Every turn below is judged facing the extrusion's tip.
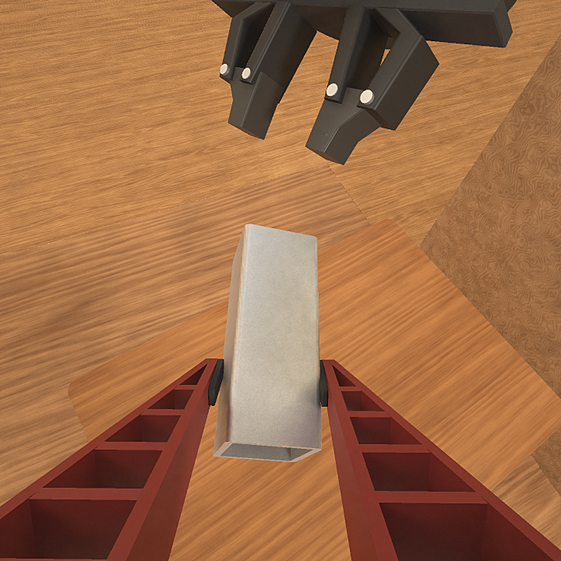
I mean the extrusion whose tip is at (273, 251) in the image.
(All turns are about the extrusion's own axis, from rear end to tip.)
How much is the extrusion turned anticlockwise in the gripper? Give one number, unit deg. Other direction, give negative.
15
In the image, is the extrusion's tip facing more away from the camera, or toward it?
Away
